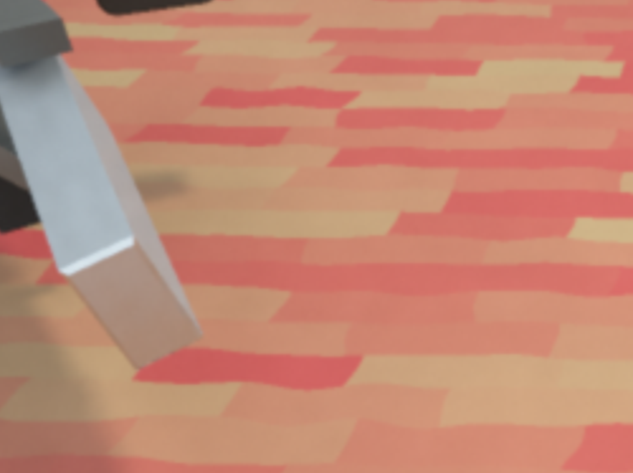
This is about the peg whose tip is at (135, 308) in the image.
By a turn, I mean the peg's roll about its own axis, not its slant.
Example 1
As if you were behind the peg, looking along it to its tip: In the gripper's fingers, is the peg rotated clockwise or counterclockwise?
clockwise
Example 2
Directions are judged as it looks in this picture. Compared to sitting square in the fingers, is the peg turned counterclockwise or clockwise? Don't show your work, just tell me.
counterclockwise
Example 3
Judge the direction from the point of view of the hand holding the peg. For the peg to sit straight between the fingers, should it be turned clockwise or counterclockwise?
counterclockwise
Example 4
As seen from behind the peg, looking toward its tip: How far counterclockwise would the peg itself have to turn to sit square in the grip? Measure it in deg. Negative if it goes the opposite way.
15
